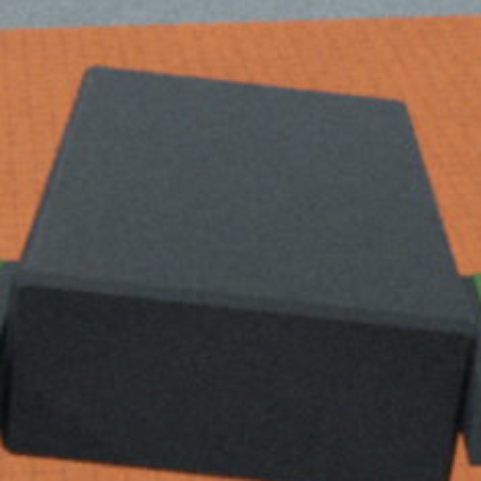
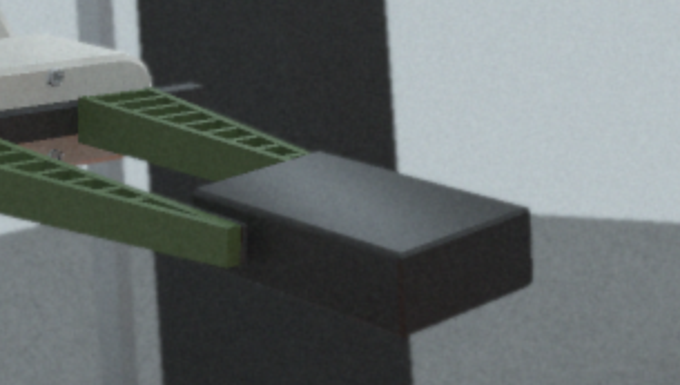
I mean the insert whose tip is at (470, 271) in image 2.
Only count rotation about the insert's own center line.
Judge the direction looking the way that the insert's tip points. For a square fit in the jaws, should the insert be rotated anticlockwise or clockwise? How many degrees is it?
anticlockwise, 5.0 degrees
